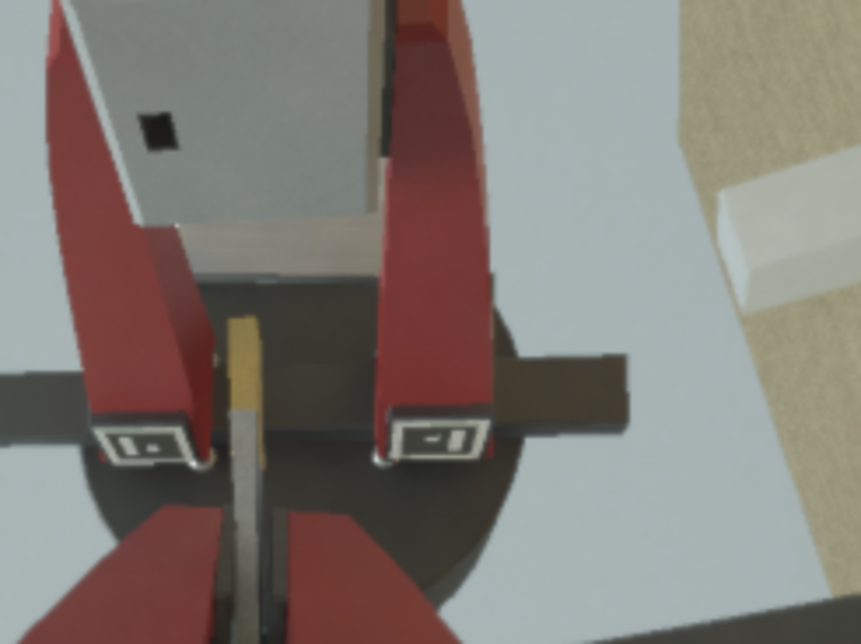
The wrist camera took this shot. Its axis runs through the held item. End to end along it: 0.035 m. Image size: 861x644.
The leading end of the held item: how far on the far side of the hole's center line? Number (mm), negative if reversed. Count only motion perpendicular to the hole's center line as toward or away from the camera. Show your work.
Tip at (245,330), hole at (159,132)
Gap along the axis ≈ 23.2 mm
Pushed straight in, it lands at (253,103)
Its miss has a component of 35.1 px towards the camera
Scale that way ≈ 7.64 px/mm
Offset = 35.1 / 7.64 = 4.6 mm
Final answer: -4.6
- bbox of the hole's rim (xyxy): [139, 113, 178, 150]
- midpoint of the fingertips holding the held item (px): (252,562)
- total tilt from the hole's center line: 4°
